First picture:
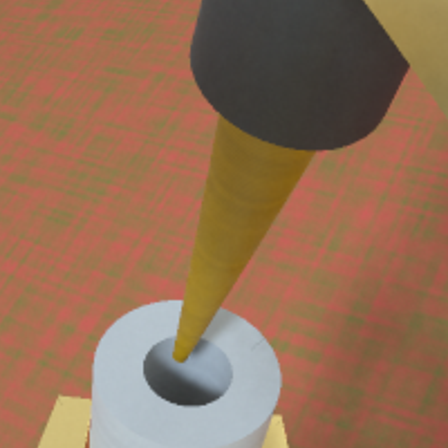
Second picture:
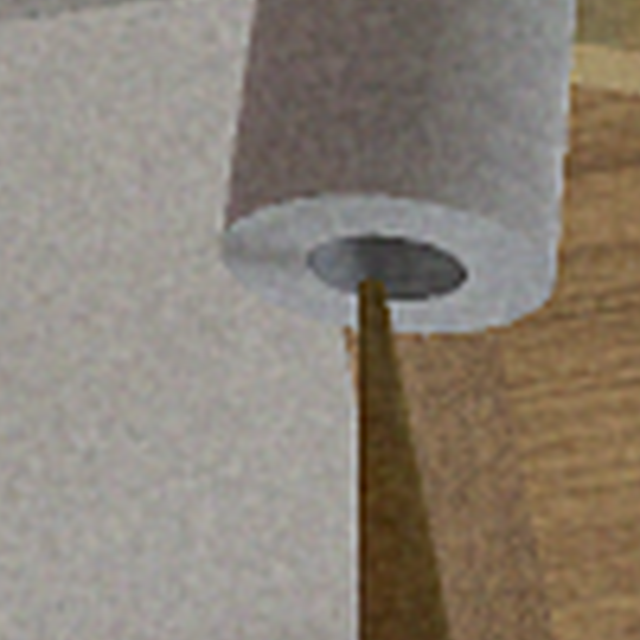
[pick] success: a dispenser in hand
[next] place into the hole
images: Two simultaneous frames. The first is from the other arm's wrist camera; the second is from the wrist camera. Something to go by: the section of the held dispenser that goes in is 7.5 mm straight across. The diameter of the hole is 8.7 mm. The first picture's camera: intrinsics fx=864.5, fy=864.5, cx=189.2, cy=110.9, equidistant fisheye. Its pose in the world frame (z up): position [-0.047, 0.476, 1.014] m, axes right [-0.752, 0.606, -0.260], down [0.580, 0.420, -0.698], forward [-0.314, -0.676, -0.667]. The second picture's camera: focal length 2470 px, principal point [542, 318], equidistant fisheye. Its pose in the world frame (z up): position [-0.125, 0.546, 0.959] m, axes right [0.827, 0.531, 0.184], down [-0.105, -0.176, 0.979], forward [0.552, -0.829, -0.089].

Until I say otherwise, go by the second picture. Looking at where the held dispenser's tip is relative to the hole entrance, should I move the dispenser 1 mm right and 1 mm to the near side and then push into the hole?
Not yet. Swing the dispenser's back end 10 degrees left and 9 degrees to the far side, pivoting on its tip. Then make that move, and guide it straight in.
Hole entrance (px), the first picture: [188, 370]
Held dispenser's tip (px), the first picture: [180, 355]
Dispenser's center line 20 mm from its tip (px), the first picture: [222, 249]
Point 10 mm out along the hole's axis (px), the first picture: [200, 302]
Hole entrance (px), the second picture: [386, 269]
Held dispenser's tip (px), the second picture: [371, 286]
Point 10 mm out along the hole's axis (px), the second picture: [368, 442]
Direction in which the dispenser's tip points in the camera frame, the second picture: [-0.12, -0.85, 0.51]
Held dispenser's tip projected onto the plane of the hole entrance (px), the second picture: [372, 277]
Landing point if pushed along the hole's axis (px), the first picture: [179, 359]
